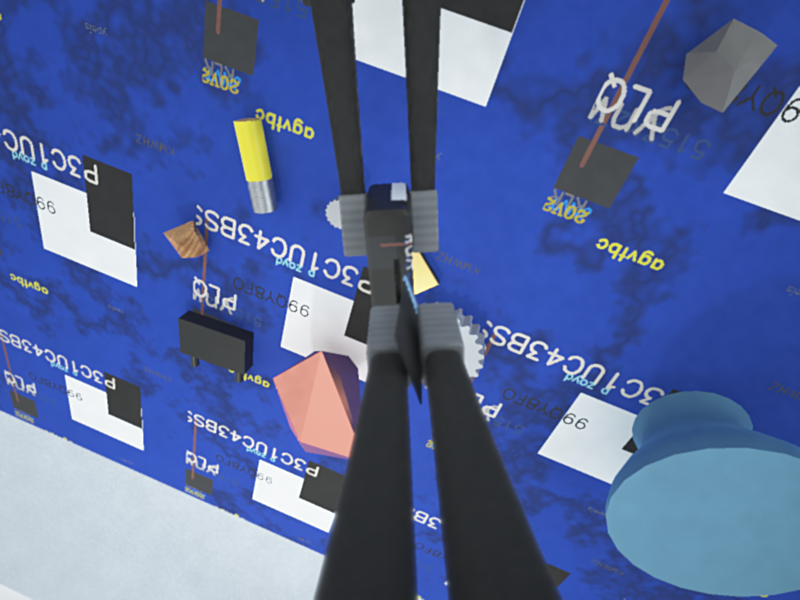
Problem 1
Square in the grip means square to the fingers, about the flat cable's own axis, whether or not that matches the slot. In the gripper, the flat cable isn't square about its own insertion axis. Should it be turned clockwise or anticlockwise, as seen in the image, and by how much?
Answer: clockwise, 17°

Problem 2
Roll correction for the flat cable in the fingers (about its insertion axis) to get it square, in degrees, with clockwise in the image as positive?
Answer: 17°

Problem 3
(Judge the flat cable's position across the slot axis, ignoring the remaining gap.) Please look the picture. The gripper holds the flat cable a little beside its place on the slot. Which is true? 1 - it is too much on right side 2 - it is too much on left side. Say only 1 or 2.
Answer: 1

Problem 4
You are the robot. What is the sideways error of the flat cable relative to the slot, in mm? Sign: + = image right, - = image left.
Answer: +5 mm

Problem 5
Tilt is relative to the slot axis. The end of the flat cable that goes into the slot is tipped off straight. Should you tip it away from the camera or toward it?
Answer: toward

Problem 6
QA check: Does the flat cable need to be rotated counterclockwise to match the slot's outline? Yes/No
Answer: No

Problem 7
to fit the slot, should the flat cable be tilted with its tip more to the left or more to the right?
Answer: left

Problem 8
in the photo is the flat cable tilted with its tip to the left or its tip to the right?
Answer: right

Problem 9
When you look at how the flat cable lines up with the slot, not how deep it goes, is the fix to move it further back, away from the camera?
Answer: No
